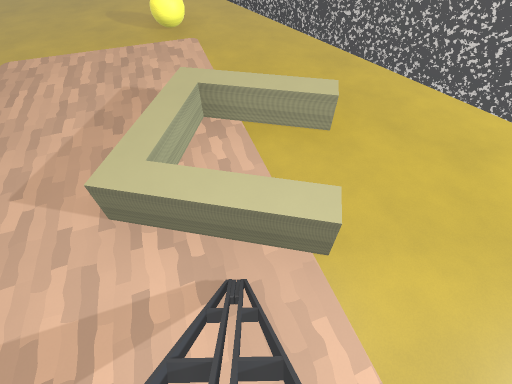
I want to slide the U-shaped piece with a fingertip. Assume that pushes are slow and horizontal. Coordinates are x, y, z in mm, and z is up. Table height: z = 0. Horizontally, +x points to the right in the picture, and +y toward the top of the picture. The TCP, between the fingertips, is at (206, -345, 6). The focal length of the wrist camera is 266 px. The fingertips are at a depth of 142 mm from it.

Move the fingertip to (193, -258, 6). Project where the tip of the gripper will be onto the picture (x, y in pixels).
(224, 168)

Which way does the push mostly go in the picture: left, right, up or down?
up

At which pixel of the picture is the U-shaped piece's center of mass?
(219, 138)

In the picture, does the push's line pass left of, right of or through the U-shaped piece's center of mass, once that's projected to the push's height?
Through it

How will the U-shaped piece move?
It slides along with almost no turn.
